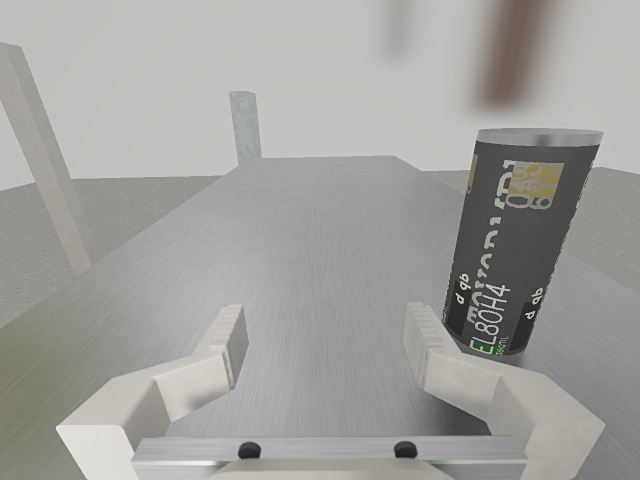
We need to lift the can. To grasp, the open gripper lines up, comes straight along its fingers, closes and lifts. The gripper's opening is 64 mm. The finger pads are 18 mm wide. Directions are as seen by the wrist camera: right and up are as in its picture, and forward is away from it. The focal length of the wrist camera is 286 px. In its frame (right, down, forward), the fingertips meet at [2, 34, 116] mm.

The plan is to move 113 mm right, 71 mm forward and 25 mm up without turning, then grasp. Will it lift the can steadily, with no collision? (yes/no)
yes
